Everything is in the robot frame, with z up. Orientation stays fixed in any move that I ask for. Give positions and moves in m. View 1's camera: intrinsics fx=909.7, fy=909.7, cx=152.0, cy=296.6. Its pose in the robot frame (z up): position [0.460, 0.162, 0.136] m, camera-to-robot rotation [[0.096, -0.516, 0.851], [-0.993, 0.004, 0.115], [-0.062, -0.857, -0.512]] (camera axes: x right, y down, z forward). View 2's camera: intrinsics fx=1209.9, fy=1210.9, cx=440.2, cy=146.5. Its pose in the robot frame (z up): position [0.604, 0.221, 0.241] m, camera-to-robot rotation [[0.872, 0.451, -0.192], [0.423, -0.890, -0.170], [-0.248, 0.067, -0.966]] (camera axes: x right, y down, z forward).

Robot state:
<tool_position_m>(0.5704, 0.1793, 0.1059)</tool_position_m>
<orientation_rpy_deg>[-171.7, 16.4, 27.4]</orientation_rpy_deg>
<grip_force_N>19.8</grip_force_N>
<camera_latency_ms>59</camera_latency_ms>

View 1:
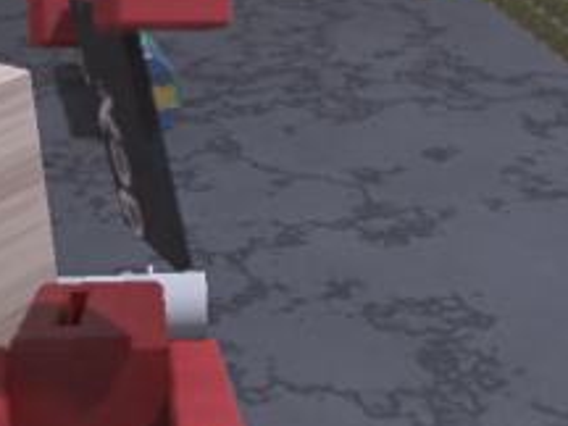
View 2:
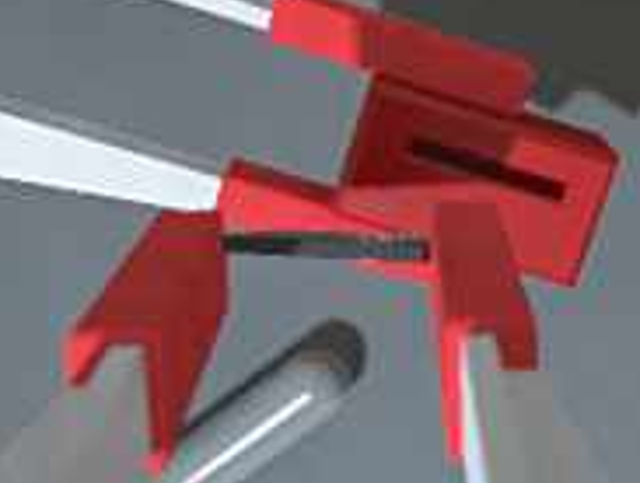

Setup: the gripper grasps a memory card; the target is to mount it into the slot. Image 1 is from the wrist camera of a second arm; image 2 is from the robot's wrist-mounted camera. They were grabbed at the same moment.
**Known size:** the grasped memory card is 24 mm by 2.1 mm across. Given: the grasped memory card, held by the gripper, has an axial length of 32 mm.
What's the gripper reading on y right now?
0.1793 m
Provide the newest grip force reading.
19.8 N
